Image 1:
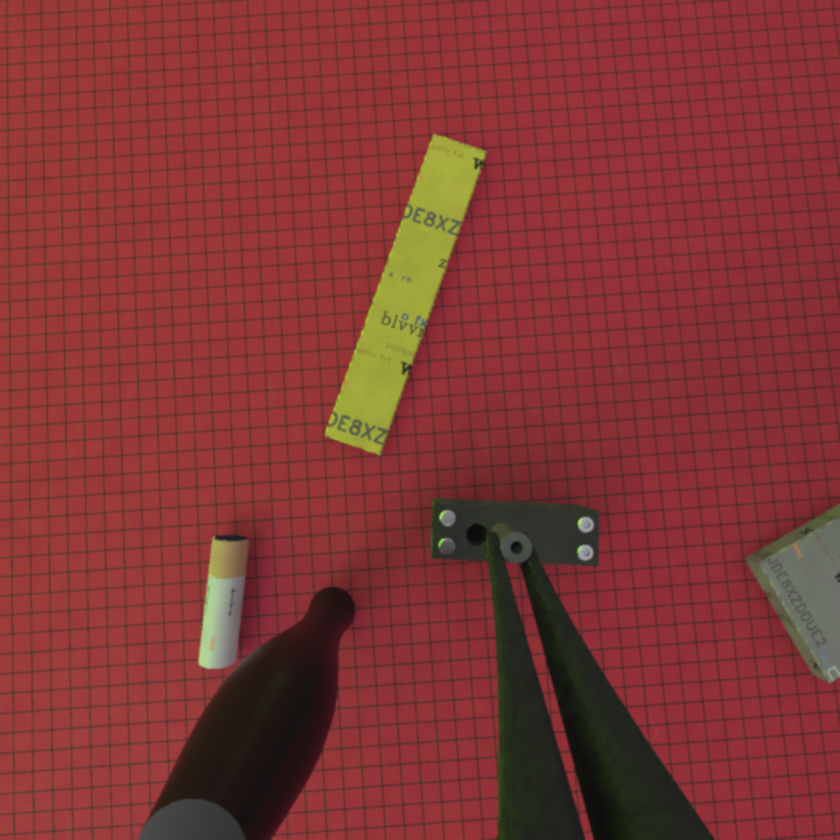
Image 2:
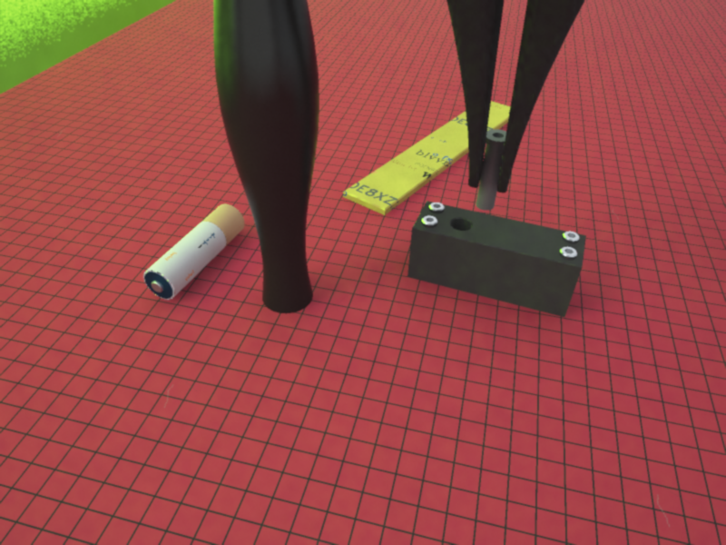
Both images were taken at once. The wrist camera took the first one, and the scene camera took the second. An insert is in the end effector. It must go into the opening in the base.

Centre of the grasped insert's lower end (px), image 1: (500, 532)
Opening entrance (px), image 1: (477, 534)
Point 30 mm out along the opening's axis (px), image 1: (488, 550)
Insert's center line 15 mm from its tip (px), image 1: (508, 539)
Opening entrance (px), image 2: (461, 223)
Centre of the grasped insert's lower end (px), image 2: (484, 205)
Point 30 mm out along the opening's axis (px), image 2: (472, 154)
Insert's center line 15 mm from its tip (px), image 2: (491, 170)
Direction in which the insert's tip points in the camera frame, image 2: [-0.02, 0.76, 0.64]
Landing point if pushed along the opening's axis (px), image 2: (481, 224)
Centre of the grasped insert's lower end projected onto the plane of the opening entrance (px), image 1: (497, 528)
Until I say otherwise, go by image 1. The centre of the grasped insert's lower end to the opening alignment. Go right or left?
Left
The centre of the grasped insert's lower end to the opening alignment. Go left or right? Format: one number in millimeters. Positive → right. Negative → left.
-7.5
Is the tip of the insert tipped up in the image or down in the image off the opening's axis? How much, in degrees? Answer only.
0 degrees
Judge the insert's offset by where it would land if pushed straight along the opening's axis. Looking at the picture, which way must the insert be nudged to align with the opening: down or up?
Down
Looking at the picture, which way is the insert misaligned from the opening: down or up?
Up
